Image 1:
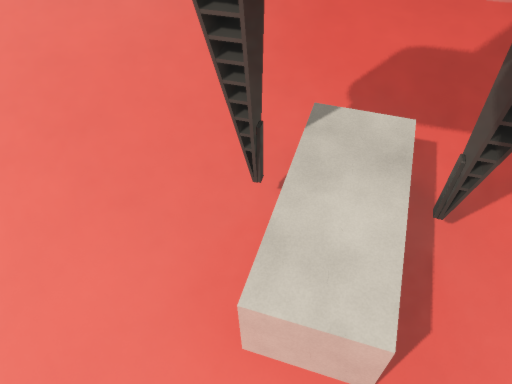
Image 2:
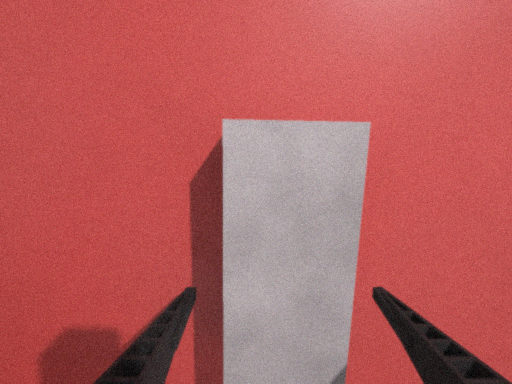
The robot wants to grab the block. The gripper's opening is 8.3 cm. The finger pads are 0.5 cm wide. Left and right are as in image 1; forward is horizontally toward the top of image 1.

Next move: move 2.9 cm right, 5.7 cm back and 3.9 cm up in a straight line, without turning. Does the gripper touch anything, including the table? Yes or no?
Yes
